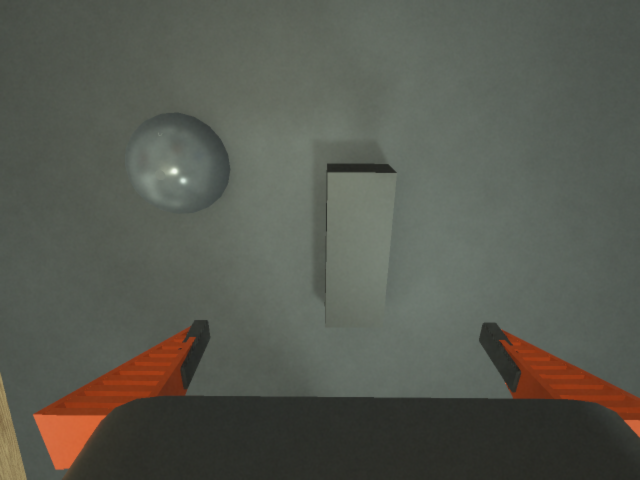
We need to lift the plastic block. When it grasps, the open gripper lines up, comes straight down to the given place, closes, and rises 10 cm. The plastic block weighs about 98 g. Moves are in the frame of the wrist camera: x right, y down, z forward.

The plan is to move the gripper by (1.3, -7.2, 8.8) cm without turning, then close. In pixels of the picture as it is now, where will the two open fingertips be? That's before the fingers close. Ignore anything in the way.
(276, 176) and (436, 178)

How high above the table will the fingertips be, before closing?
0.7 cm

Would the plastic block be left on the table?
No.

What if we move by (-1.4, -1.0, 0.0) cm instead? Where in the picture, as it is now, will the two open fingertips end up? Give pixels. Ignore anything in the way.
(172, 301) and (442, 303)

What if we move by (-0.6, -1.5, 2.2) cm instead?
(211, 281) and (442, 283)

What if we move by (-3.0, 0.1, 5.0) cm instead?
(182, 306) and (377, 308)

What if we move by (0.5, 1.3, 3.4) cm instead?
(243, 339) and (457, 341)

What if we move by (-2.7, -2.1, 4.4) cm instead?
(183, 264) and (385, 266)

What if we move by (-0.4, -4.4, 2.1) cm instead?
(215, 212) and (447, 214)

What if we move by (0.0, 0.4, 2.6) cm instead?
(228, 323) and (453, 325)

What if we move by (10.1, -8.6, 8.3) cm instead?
(420, 151) and (583, 153)
